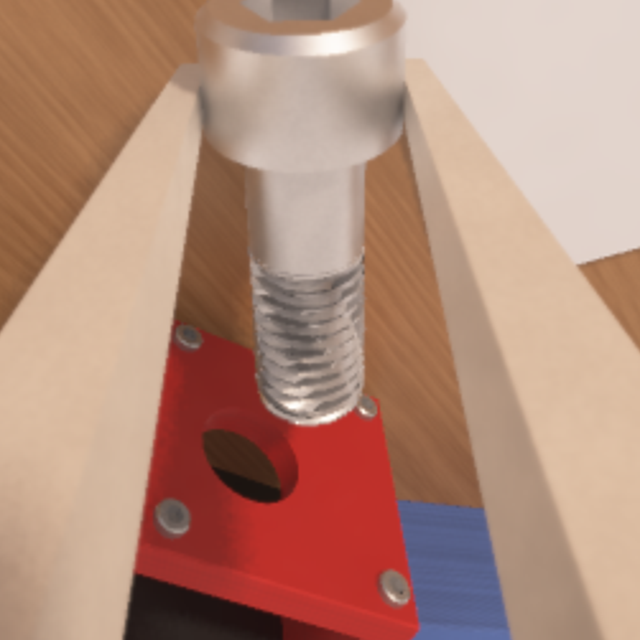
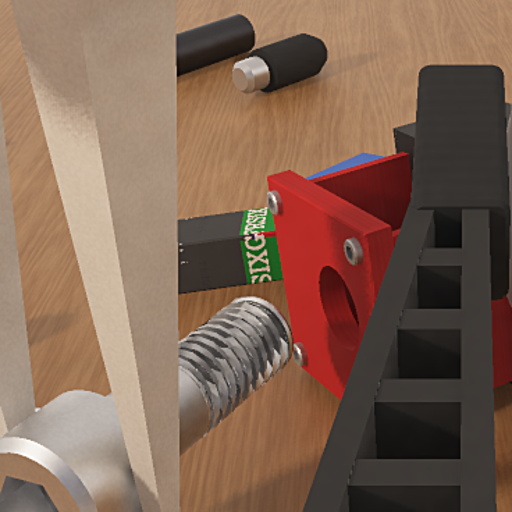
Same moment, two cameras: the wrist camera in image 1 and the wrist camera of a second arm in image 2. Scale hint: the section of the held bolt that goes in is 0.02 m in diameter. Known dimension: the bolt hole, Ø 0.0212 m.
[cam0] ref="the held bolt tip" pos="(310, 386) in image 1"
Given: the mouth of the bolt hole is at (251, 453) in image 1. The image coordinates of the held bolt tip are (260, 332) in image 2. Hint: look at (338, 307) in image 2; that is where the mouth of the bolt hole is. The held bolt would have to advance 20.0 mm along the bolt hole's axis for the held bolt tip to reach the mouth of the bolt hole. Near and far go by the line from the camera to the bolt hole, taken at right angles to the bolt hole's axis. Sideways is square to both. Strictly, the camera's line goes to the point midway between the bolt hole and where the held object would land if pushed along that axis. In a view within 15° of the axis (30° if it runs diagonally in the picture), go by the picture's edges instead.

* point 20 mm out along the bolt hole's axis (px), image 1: (304, 384)
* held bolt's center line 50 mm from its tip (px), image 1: (304, 152)
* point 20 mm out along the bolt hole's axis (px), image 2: (262, 334)
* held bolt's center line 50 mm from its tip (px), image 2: (120, 444)
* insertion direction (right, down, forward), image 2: [0.85, -0.24, 0.48]
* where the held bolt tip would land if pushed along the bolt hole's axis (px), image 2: (336, 305)
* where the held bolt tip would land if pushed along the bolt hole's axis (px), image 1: (257, 455)
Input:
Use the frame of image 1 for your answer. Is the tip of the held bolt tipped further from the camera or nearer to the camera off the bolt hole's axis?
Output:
further
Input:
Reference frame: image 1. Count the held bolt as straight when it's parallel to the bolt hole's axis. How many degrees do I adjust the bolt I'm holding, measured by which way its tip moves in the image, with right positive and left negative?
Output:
-28°
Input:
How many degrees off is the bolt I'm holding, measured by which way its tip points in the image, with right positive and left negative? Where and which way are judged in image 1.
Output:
28°
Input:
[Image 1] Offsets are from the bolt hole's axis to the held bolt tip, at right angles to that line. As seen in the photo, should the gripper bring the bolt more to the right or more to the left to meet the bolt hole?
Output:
It should bring it more to the left.
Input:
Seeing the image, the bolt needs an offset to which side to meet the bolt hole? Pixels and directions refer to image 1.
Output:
The left
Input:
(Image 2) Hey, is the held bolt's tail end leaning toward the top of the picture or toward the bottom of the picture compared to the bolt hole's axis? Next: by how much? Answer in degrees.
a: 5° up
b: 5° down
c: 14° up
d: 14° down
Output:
d
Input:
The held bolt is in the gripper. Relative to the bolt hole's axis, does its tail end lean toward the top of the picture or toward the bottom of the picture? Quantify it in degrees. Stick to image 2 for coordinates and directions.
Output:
down, 14°
